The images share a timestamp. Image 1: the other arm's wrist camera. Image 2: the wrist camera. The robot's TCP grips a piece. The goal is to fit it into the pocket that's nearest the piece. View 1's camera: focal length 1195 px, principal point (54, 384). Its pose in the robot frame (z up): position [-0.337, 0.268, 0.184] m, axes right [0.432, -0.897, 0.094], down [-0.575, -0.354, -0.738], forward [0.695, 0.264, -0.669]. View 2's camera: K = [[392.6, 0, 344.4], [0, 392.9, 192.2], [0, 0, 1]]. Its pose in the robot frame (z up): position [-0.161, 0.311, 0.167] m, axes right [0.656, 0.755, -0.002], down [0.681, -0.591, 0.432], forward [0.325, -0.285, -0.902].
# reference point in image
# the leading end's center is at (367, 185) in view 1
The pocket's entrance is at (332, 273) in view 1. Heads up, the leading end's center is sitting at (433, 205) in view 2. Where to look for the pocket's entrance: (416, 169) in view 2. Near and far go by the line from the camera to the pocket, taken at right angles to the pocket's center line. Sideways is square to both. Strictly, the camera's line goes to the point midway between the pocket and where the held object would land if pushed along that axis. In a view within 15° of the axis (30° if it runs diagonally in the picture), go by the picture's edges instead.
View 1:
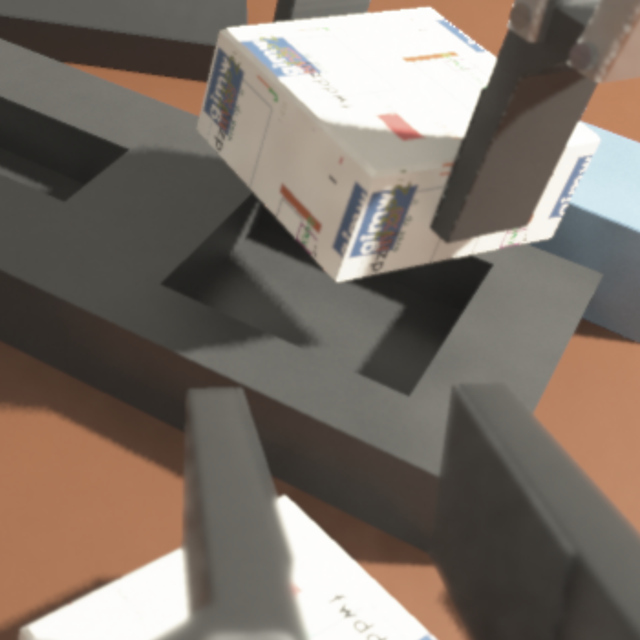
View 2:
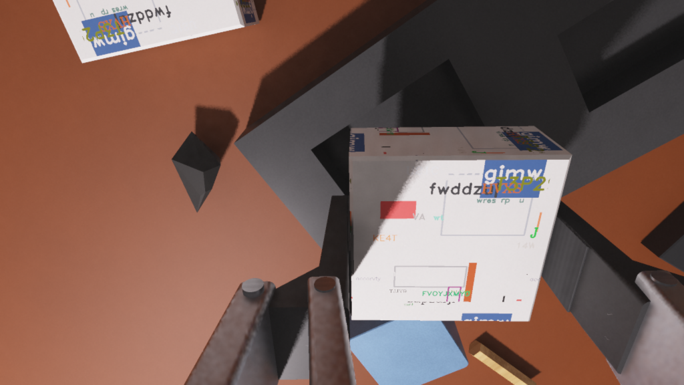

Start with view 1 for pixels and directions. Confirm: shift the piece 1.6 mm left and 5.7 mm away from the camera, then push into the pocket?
No. That move goes the wrong way. Tilt the piece's back end 2° left, pivoting on its leading end. Roll it 33° counterclockwise, as seen from its back end. Shift the piece 1.6 mm left and 5.7 mm towards the camera. Then guide it straight in.
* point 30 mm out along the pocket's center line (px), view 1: (366, 164)
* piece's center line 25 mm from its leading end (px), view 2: (447, 245)
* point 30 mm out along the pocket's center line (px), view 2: (431, 203)
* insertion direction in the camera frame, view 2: [0.00, -0.43, 0.90]
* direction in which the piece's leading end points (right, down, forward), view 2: [0.03, -0.45, 0.89]
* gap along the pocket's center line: 21.8 mm
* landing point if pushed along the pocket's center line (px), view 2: (422, 180)
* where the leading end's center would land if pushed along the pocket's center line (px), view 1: (343, 262)
